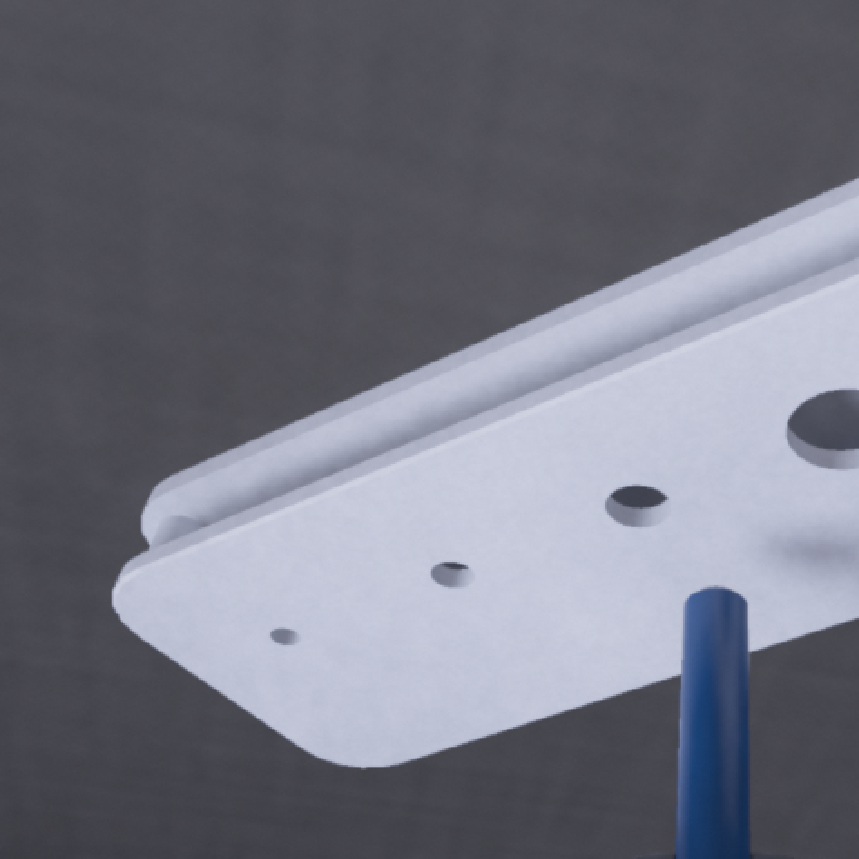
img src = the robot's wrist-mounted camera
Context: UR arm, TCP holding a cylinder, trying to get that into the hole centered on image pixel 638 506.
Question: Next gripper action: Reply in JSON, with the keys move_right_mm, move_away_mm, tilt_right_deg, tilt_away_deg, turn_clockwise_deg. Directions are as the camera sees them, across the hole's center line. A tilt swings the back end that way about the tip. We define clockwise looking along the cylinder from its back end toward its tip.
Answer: {"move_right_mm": -7.7, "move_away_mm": -3.8, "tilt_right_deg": 0, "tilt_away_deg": 0, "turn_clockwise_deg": 0}

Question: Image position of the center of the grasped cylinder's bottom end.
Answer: (716, 599)

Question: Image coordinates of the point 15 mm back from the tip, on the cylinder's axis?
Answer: (714, 741)

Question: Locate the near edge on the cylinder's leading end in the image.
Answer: (717, 585)

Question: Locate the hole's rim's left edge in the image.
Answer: (605, 505)

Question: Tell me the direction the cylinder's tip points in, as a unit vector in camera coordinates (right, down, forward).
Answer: [0.00, -0.69, 0.72]

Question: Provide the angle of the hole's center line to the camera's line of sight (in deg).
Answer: 50

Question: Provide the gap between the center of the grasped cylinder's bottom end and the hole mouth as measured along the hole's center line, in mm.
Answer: 7.9

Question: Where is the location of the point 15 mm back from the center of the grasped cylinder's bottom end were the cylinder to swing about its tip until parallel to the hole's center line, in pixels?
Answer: (714, 741)

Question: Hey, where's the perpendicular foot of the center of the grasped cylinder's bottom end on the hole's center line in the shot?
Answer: (634, 572)

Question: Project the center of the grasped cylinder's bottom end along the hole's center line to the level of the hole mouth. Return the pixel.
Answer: (716, 533)
